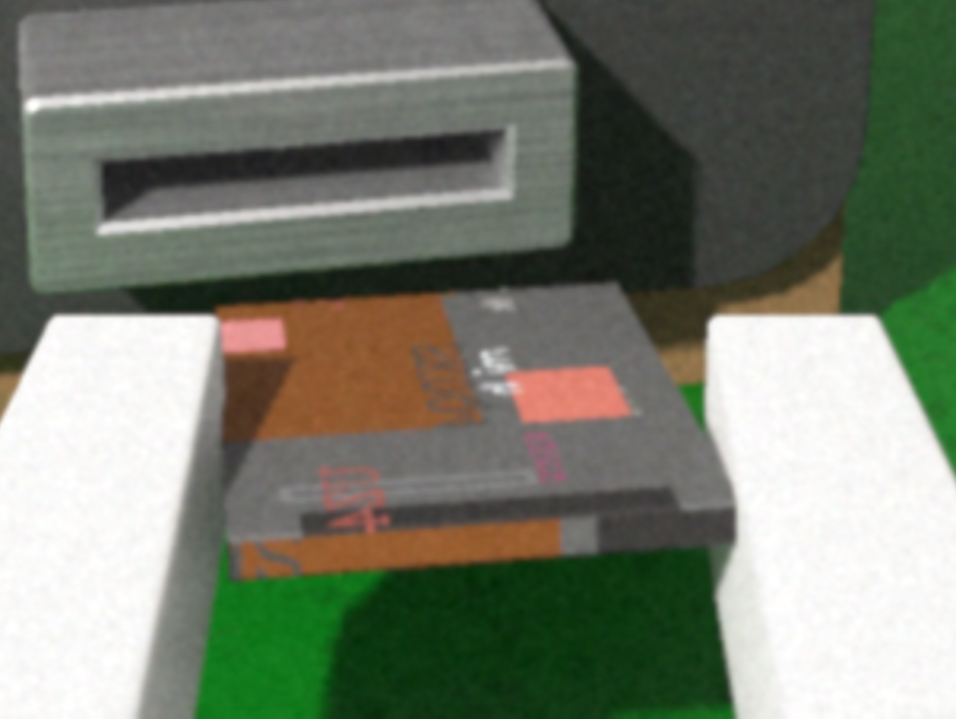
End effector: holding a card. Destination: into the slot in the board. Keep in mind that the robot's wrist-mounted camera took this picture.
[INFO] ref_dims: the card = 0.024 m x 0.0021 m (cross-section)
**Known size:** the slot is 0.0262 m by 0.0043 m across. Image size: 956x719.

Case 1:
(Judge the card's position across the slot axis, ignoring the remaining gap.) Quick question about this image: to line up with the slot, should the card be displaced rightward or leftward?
It should be displaced leftward.
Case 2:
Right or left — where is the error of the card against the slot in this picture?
Right
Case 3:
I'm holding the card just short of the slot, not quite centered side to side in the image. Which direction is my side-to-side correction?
Leftward.
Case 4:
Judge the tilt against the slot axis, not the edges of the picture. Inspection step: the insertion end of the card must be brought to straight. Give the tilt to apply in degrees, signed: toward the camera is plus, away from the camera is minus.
12°
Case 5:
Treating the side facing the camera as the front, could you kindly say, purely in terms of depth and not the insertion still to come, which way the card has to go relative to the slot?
Toward the front
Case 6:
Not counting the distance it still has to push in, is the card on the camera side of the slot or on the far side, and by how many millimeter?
On the far side, 4 mm.
